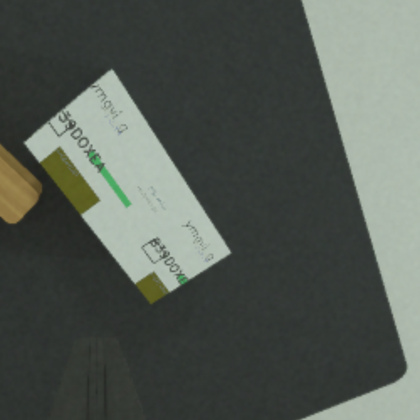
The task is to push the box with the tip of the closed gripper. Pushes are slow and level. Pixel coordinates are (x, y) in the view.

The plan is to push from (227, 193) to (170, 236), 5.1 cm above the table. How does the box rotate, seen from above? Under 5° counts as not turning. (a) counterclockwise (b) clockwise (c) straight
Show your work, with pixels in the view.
In the view, it goes mostly left.
The center of mass is at (130, 187). Projected to the push's height, it's at (132, 195).
The push's line passes below the center of mass.
Pushing left, below the center of mass, turns it clockwise.
Answer: b
